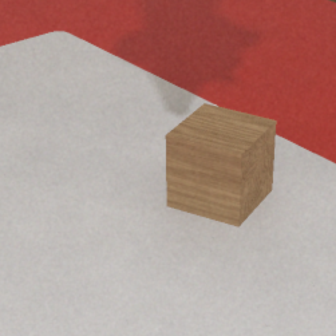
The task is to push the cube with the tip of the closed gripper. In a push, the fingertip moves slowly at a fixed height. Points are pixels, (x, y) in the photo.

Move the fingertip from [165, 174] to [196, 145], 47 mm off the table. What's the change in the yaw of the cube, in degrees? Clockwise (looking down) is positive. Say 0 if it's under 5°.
20
